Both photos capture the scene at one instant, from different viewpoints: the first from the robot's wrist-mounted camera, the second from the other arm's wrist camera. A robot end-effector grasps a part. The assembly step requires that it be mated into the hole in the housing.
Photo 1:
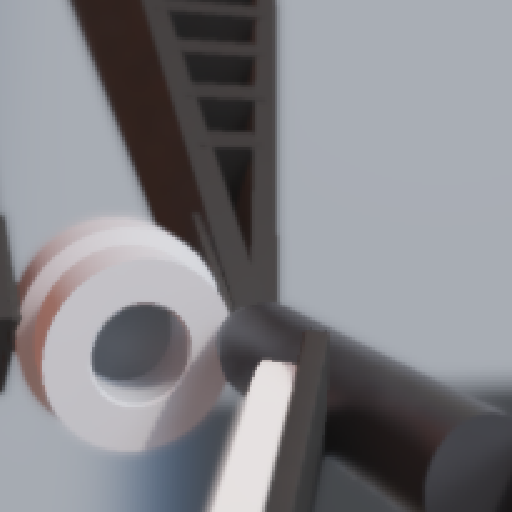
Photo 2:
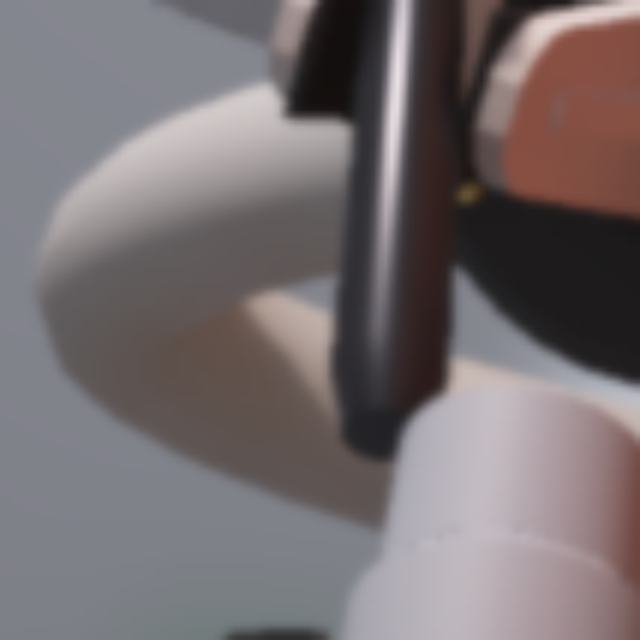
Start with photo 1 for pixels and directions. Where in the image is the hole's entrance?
(141,354)
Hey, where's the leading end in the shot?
(247,338)
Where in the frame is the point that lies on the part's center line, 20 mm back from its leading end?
(332,390)
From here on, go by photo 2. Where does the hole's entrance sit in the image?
(526,467)
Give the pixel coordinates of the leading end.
(385,435)
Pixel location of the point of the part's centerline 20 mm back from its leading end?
(401,204)
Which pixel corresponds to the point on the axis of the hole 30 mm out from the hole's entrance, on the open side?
(567,131)
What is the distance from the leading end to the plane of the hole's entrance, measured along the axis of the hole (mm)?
0
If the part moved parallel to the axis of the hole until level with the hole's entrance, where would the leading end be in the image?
(384,441)
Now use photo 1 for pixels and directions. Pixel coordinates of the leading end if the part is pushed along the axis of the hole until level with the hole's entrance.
(245,337)
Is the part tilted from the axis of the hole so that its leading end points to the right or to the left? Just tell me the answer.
left
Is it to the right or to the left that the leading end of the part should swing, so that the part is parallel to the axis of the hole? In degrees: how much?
6° right
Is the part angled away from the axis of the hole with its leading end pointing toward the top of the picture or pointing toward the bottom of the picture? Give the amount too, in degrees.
1° up
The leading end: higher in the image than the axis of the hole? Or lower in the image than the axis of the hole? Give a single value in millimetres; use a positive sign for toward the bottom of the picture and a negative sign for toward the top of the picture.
-1
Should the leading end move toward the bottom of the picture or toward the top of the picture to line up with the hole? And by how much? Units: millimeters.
1 mm down
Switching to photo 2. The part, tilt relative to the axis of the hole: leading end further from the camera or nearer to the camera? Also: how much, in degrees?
1° nearer
